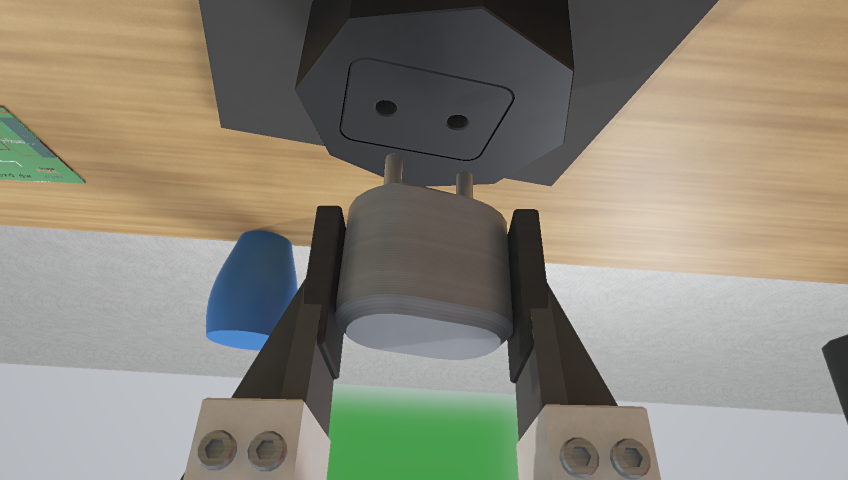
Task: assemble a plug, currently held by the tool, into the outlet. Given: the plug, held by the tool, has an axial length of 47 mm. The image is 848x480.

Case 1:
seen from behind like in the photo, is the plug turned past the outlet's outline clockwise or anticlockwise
clockwise
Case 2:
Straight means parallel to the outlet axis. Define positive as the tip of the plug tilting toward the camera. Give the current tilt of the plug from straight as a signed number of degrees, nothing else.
-6
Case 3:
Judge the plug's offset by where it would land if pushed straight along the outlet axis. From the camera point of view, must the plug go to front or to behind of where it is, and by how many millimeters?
To front, 5 mm
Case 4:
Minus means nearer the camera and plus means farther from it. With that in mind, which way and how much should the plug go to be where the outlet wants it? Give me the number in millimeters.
-5 mm
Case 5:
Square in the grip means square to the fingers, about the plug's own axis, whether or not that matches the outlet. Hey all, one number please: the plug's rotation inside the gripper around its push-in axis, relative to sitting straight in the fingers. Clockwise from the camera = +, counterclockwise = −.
19°
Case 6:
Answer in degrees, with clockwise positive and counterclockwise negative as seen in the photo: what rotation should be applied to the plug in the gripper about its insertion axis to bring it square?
-19°
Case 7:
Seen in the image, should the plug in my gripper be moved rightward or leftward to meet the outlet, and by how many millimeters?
Leftward, 3 mm
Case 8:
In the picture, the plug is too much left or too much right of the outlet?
Too much right
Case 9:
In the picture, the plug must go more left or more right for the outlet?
More left
